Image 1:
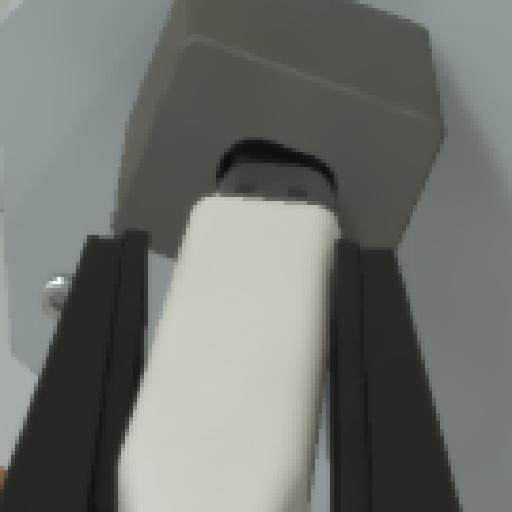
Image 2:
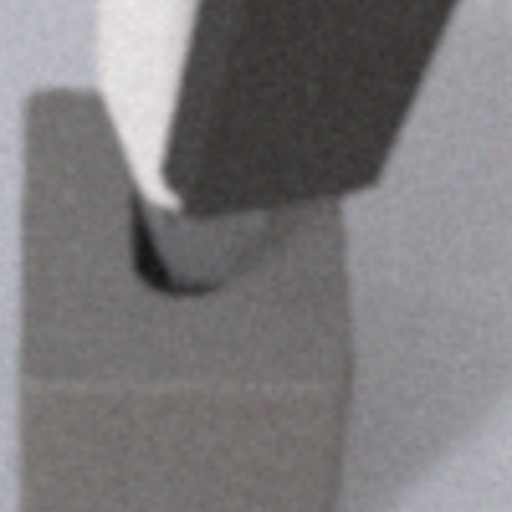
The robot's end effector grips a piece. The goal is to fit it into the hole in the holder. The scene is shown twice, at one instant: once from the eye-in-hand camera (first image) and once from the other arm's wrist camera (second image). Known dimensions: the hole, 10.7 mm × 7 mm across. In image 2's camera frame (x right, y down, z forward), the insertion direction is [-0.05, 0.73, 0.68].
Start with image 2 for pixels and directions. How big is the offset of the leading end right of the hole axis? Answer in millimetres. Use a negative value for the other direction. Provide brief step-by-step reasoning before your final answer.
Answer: Leading end at (198, 221), hole at (183, 230)
Gap along the axis ≈ 0.6 mm
Pushed straight in, it lands at (198, 227)
Its miss has a component of 14.8 px right
Scale that way ≈ 15.5 px/mm
Offset = 14.8 / 15.5 = 1.0 mm
=> +1.0
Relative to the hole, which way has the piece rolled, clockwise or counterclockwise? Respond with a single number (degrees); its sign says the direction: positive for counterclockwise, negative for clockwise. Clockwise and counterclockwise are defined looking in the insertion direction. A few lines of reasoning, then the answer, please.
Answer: Across its leading end, its midline runs from (152, 233) to (244, 208)
Matched to the hole, that would run from (150, 221) to (247, 221)
So it's rolled about 18° counterclockwise
=> +18
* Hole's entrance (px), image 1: (276, 182)
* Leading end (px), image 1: (276, 196)
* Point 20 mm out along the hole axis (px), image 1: (275, 305)
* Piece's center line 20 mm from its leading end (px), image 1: (252, 311)
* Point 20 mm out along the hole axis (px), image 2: (195, 24)
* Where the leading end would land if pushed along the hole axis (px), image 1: (276, 193)
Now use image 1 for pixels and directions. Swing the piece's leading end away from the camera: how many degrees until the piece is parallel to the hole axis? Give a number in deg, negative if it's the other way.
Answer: -2
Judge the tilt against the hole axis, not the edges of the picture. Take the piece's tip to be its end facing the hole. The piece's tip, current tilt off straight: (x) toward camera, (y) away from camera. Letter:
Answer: y
